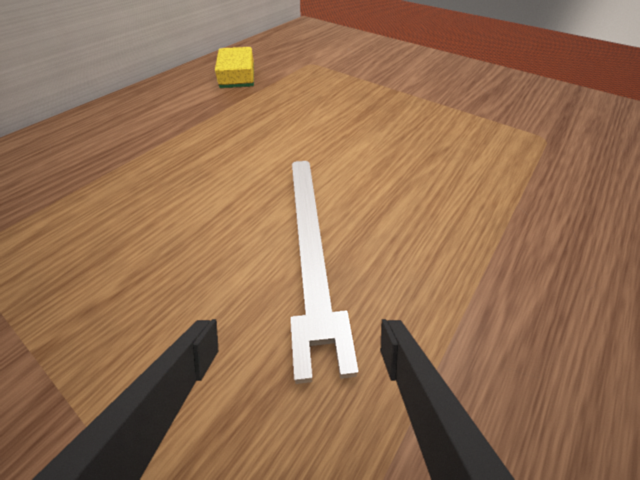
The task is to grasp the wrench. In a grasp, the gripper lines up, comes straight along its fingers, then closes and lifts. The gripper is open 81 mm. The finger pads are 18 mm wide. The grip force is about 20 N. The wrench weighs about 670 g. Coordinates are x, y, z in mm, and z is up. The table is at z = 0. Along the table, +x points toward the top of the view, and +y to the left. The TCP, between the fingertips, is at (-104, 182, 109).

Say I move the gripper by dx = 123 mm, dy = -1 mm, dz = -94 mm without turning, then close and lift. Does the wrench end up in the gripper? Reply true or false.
true

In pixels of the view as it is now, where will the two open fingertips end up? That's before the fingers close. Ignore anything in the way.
(269, 251) and (351, 251)

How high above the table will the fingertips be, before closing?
15 mm
